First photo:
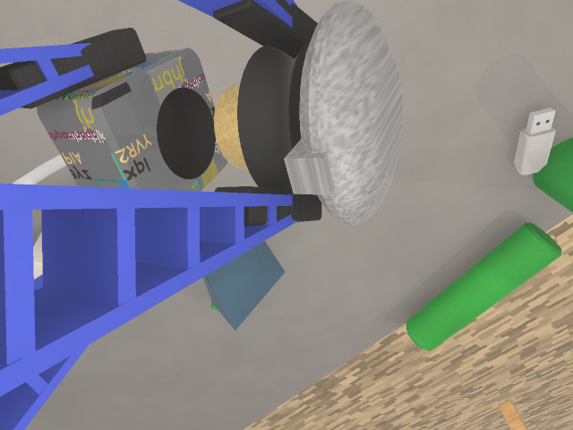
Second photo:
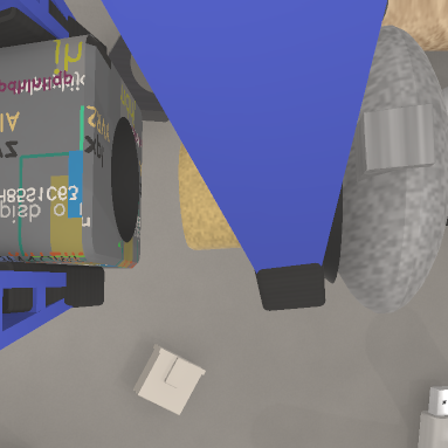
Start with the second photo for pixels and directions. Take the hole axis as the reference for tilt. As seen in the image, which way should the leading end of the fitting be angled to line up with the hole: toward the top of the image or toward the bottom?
top
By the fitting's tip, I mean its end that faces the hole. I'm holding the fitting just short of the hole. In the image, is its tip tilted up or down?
Down
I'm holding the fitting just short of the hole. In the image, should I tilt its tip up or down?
Up
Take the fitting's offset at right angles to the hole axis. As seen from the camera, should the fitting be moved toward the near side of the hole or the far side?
near
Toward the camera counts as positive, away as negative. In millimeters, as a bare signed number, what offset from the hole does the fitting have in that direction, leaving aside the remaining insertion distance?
-8
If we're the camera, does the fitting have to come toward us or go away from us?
toward us
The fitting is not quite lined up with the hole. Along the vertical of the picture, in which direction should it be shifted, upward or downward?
Upward
